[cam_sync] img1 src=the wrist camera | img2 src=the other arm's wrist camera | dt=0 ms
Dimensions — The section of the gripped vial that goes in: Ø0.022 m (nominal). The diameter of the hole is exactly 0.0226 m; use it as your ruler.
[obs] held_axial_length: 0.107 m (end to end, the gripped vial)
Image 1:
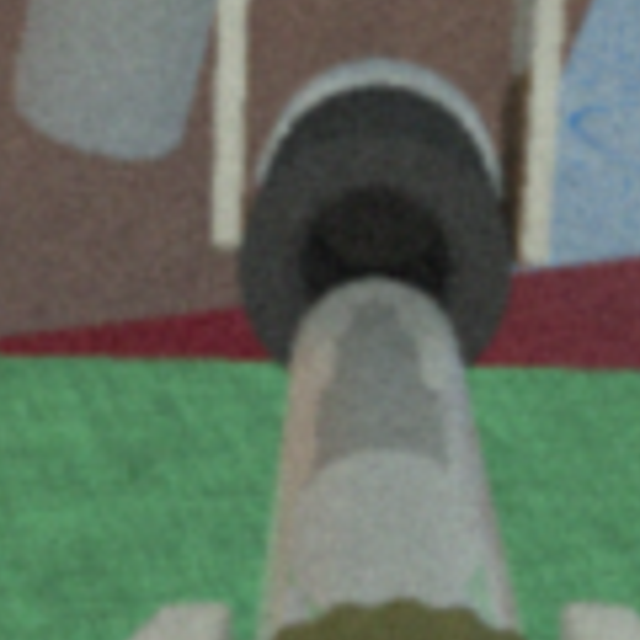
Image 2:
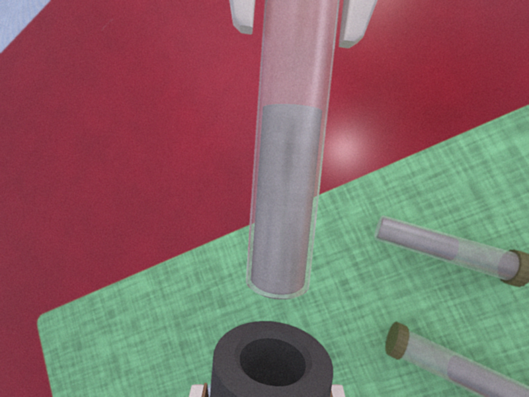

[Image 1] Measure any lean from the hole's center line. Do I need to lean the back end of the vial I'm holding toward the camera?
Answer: No.
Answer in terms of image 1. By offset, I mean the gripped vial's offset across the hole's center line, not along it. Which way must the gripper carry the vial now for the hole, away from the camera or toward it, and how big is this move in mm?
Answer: Toward the camera, 5.4 mm.
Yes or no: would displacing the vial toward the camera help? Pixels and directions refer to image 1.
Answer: Yes
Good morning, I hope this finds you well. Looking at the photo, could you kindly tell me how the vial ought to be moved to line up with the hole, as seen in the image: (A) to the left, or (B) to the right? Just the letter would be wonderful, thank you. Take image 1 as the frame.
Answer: A
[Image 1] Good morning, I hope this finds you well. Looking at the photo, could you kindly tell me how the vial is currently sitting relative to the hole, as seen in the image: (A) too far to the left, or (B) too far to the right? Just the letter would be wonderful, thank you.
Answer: B
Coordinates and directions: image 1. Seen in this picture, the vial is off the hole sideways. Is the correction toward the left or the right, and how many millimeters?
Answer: Toward the left, 0.7 mm
